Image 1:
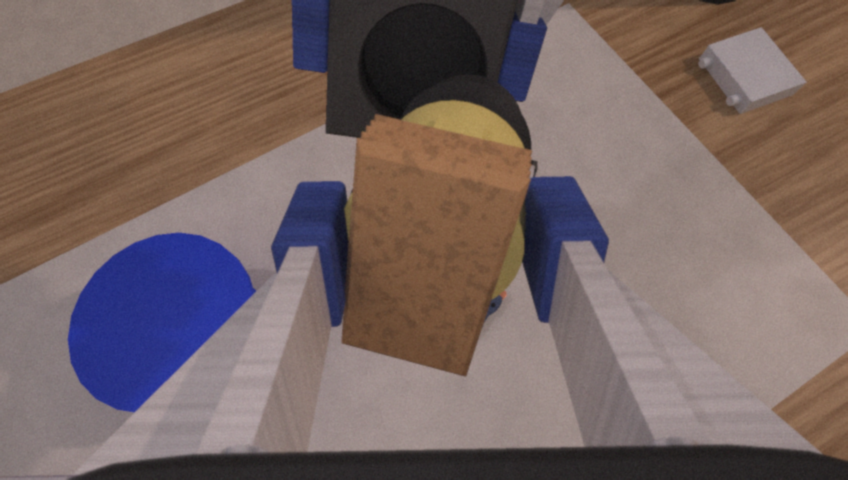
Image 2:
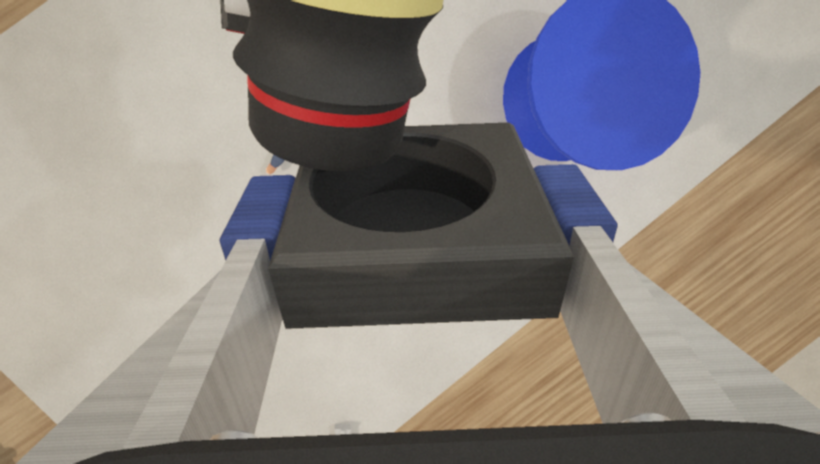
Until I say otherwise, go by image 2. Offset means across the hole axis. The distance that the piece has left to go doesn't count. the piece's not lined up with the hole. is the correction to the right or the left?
to the right

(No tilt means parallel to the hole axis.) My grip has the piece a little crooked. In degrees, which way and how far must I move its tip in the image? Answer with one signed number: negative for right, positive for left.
-12°

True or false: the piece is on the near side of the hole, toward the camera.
False
